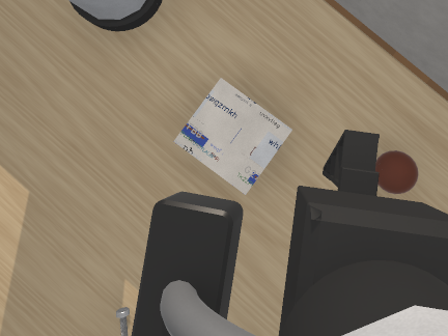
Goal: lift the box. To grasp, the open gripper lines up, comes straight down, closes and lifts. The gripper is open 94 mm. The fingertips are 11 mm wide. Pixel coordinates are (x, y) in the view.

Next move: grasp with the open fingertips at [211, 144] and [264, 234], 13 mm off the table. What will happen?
A finger hits the box on the way in.
